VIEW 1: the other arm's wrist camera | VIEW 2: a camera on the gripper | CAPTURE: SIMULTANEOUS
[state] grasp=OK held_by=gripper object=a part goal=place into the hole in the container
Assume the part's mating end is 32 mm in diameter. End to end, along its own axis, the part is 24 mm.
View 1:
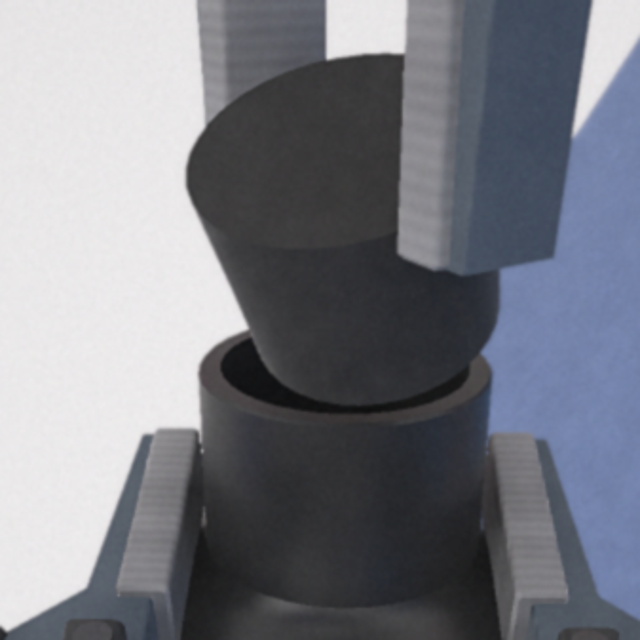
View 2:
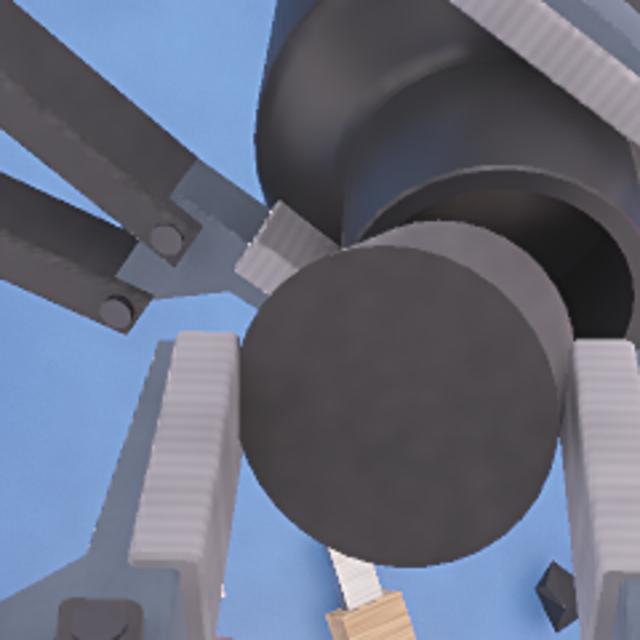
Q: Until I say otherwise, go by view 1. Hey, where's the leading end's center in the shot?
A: (375, 312)
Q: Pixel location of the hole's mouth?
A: (345, 363)
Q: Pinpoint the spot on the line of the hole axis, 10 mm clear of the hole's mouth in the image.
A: (346, 289)
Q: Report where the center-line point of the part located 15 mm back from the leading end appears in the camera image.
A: (355, 214)
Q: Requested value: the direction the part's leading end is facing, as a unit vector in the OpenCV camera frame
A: [0.19, 0.62, 0.76]
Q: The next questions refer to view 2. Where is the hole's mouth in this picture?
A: (496, 305)
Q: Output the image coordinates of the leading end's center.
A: (443, 350)
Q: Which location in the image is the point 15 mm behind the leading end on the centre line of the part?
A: (413, 386)
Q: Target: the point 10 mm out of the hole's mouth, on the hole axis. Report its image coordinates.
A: (499, 357)
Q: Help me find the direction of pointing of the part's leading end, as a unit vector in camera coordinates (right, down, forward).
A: [0.26, -0.29, 0.92]
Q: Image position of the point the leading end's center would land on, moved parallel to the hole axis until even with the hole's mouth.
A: (443, 305)
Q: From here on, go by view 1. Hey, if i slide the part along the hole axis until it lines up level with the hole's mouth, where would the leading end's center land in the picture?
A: (373, 379)
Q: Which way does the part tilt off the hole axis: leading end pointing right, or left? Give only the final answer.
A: right
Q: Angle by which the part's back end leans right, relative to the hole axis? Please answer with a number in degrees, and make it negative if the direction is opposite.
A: -10.4
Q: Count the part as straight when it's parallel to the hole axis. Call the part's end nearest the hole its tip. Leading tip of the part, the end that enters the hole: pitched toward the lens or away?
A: Away
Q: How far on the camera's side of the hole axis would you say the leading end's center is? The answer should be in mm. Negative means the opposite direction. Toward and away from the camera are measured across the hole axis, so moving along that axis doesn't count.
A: +5.3
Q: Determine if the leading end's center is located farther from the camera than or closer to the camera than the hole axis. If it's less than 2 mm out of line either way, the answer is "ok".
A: closer
